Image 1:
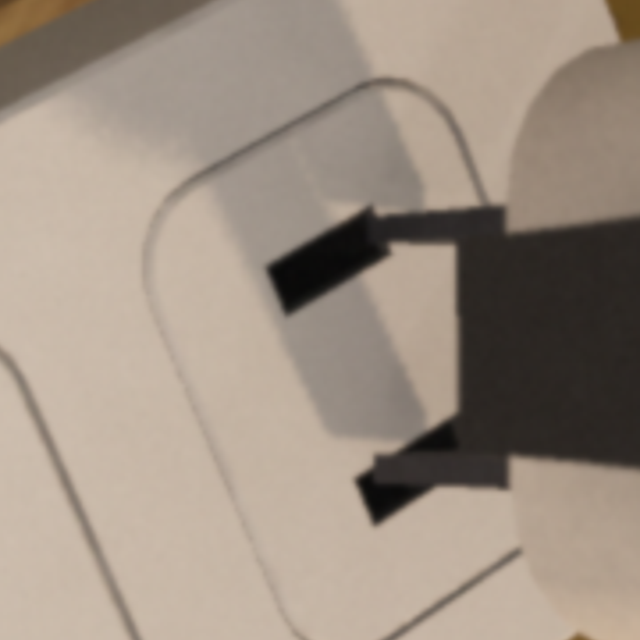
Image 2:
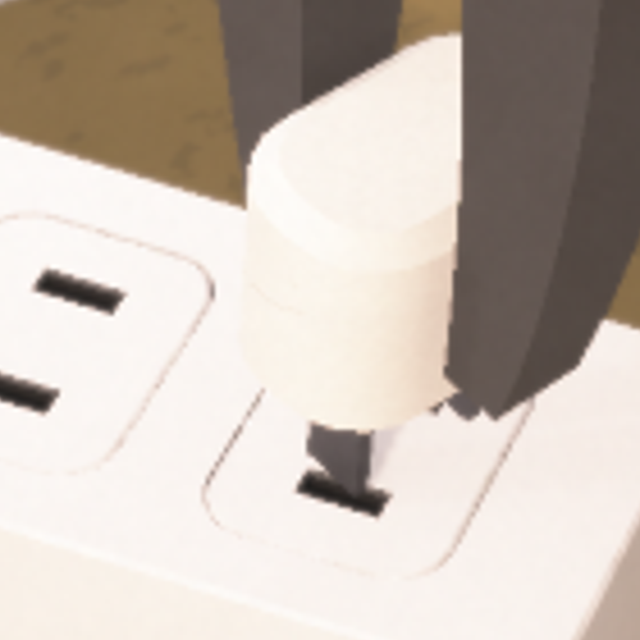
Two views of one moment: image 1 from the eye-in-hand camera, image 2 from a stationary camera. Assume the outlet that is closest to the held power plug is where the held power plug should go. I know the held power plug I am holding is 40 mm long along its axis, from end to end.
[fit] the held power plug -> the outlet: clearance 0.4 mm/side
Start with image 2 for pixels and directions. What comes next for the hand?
Swing the held power plug's rear end 3° left and 3° away from the camera, pivoting on its tip. Roll it 26° counterclockwise, as seen from its rear end. Move the held power plug 1.7 mm left and 0.6 mm away from the camera. Then push it straight in.
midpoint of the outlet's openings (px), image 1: (373, 365)
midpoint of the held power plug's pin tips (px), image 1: (411, 348)
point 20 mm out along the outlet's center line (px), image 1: (631, 366)
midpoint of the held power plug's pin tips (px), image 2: (393, 436)
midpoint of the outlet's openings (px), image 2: (373, 441)
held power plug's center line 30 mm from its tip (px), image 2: (417, 209)
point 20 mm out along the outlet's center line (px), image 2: (376, 284)
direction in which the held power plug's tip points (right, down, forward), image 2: [-0.21, 0.69, 0.69]
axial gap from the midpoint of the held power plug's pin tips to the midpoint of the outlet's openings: 1.3 mm
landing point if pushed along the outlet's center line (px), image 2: (393, 446)
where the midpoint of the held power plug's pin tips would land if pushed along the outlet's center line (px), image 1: (396, 348)
